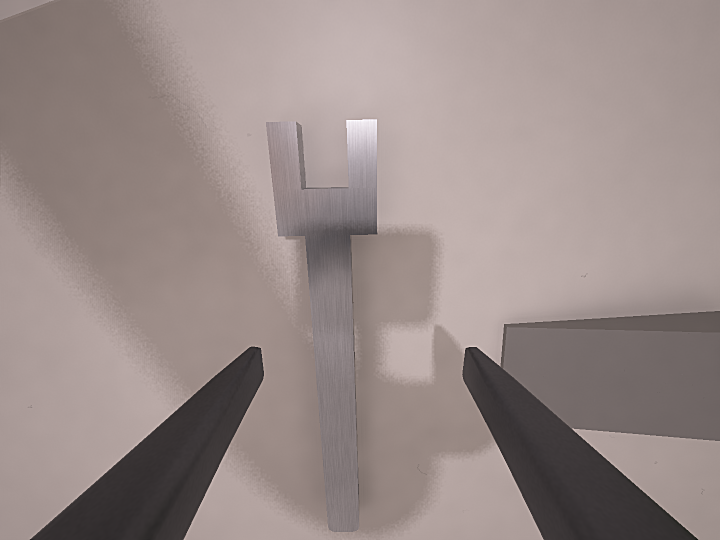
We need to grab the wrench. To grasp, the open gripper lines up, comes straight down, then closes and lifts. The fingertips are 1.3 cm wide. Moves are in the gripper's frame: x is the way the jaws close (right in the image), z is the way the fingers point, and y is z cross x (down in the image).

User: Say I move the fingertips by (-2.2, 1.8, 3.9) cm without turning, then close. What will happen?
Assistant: It's held firmly, and lifts cleanly.
